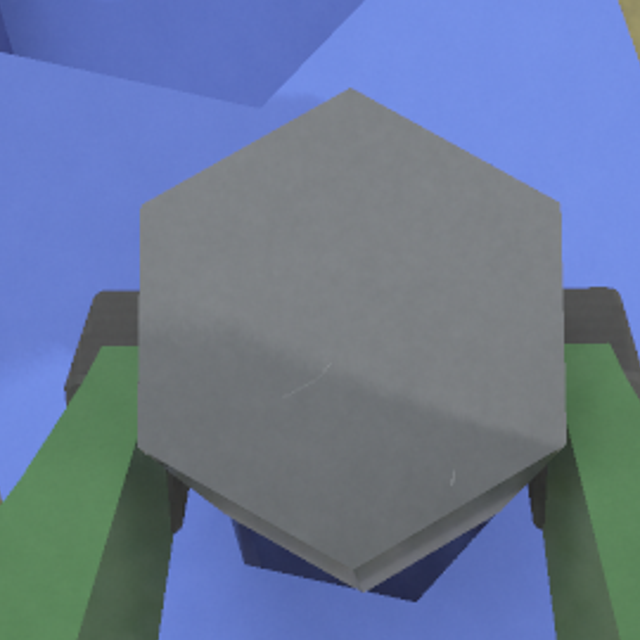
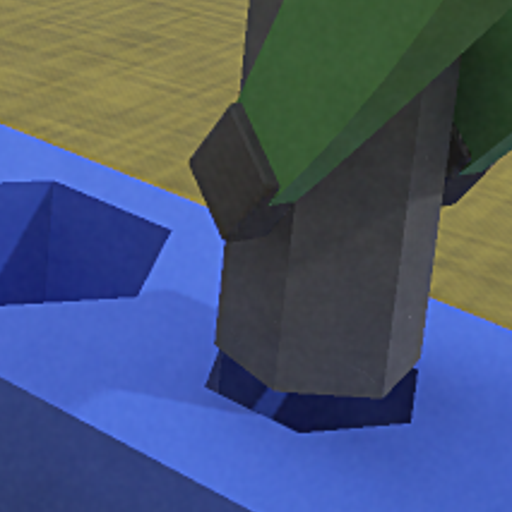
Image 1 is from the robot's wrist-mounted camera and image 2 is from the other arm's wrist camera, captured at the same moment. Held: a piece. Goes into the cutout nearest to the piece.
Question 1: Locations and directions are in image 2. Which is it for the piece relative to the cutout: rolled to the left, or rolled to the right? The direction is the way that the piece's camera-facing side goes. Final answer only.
left

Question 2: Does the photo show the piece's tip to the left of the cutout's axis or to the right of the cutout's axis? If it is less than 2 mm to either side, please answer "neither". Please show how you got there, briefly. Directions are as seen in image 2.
Bottom at [317, 351], cutout at [313, 378]
Gap along the axis ≈ 4.9 mm
Pushed straight in, it lands at [314, 379]
Its miss has a component of 0.9 px to the right
Scale that way ≈ 6.35 px/mm
Offset = 0.9 / 6.35 = 0.1 mm
Answer: neither

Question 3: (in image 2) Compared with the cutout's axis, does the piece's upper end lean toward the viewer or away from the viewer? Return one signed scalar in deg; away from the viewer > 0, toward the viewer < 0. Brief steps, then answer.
If it were straight, the piece would be seen about 64° from end-on
It's seen about 64° from end-on
Its upper end leans 64 - 64 = 0°
Answer: 0

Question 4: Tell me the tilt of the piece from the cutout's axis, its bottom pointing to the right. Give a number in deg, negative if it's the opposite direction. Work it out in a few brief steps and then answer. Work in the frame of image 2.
Bottom at [317, 351]
30 mm back along its center line: [338, 175]
If it were straight, that would be at [338, 175]
The difference has a component of 0.0 px to the right
At about 6.57 px/mm, that's 0.0 / 6.57 = 0.0 mm
Its upper end leans asin(0.0 / 30) = 0° that way
Answer: 0

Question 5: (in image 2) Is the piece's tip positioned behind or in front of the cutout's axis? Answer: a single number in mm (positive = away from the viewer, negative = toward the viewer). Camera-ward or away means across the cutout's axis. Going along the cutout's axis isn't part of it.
-0.3

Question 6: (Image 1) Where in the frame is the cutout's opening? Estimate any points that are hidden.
[363, 435]

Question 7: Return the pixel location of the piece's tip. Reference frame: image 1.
[362, 433]

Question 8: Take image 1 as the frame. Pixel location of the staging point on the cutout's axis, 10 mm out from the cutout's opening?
[362, 424]

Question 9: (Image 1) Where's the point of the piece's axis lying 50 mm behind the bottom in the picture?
[354, 354]

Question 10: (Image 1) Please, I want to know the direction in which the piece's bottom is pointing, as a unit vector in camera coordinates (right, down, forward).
[-0.02, 0.15, 0.99]

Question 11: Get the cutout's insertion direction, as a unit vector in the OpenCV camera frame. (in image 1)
[-0.02, 0.15, 0.99]

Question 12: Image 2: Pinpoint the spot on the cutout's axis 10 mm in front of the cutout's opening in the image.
[320, 321]

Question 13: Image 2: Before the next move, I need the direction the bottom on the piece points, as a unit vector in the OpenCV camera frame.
[-0.08, 0.96, 0.26]

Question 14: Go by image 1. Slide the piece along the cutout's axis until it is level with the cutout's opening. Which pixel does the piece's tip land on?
[362, 438]
